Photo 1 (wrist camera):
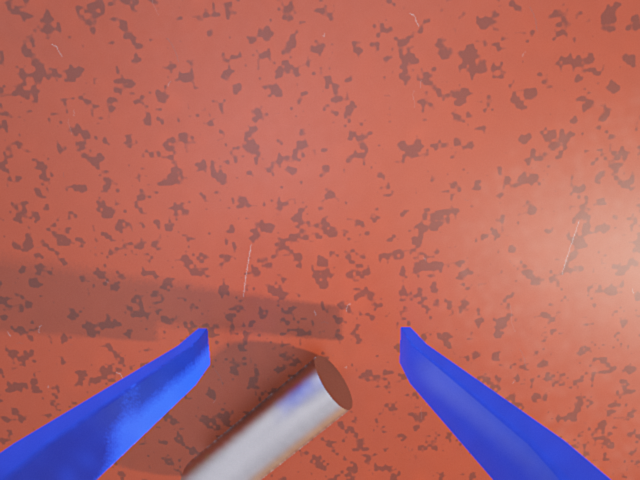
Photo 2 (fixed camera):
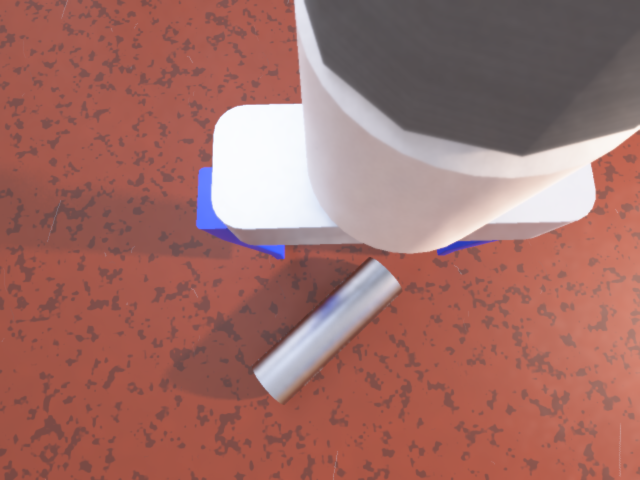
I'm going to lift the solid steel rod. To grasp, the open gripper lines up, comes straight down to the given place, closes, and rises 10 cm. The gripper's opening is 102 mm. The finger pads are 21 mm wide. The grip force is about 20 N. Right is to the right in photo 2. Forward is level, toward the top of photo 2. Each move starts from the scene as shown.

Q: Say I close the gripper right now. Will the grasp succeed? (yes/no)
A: no

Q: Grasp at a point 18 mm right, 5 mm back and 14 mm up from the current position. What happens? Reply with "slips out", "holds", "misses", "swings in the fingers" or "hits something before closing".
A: misses

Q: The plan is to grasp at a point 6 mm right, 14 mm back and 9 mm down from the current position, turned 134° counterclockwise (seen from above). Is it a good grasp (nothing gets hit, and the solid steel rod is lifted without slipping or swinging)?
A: No

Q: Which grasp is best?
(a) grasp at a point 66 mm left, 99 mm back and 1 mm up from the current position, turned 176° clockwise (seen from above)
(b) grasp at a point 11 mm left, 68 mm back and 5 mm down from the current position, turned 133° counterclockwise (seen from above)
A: (b)

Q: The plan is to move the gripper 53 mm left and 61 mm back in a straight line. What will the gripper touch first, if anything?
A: The solid steel rod

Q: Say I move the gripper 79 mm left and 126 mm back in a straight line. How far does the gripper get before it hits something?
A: About 46 mm

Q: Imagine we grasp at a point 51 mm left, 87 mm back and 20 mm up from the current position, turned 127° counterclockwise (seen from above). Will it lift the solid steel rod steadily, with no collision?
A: No.

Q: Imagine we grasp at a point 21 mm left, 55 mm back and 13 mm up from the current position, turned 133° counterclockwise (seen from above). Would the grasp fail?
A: Yes.

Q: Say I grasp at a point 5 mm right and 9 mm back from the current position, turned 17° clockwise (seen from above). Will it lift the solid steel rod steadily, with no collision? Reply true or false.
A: false

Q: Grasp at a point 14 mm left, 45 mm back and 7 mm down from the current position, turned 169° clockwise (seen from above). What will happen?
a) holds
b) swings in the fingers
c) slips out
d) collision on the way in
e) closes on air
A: b
